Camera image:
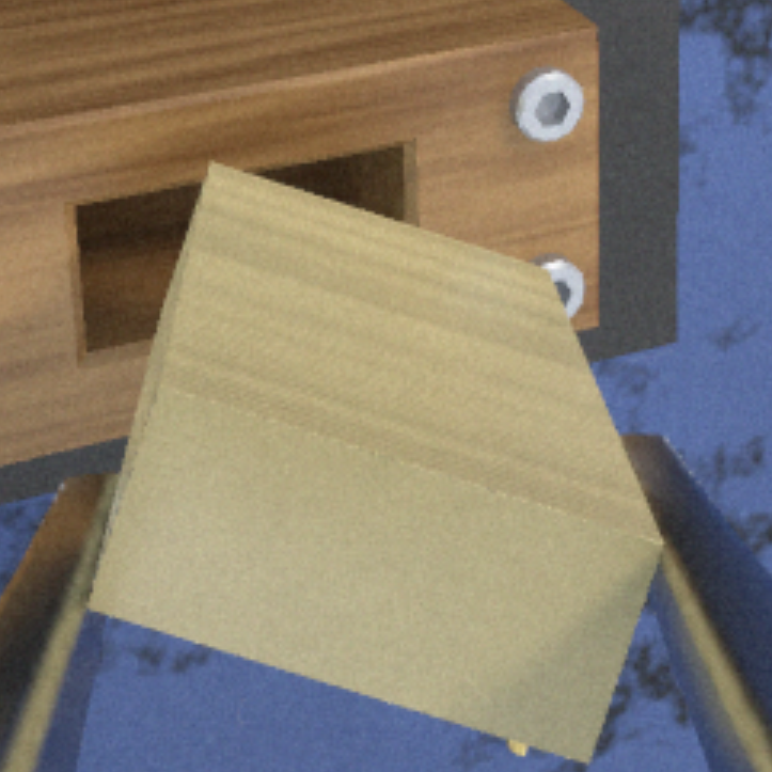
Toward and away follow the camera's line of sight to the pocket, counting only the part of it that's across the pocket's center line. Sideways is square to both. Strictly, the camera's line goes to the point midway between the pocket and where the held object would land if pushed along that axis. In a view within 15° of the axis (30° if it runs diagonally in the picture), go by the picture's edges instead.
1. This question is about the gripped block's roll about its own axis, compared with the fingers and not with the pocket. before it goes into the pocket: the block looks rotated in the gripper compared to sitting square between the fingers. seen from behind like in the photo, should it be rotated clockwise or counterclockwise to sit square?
counterclockwise
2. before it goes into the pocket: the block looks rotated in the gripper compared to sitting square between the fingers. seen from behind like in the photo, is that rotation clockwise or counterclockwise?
clockwise
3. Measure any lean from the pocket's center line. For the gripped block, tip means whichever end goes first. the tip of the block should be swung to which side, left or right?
left
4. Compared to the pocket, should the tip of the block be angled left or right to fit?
Left.
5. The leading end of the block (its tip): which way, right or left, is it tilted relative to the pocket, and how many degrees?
Right, 11°
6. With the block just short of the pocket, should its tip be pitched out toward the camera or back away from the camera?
Out toward the camera
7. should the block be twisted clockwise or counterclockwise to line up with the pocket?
counterclockwise
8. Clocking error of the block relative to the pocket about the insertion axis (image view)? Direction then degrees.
CW 22 deg
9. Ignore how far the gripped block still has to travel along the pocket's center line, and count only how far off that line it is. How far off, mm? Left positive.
-5.4 mm
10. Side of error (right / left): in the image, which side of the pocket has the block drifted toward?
Right
